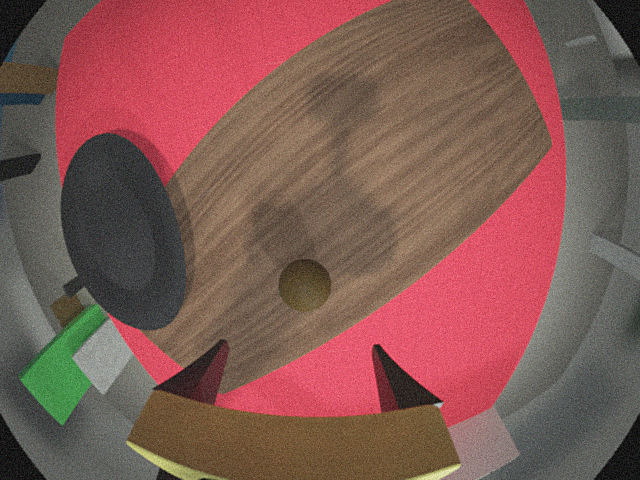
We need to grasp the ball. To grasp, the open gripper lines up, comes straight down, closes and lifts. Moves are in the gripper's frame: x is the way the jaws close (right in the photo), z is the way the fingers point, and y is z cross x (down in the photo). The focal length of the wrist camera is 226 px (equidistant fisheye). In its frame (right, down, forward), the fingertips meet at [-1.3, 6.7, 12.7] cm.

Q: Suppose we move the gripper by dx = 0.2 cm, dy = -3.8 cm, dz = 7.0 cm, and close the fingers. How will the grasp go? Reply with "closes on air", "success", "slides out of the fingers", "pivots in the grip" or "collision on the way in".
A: closes on air

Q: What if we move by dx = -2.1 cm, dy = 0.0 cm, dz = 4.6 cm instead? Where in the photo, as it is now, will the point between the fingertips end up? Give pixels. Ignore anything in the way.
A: [276, 305]

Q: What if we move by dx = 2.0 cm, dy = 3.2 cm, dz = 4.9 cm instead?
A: [326, 334]

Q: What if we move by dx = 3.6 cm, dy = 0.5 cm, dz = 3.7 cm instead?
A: [349, 318]

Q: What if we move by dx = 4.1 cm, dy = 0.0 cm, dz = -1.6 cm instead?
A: [368, 368]
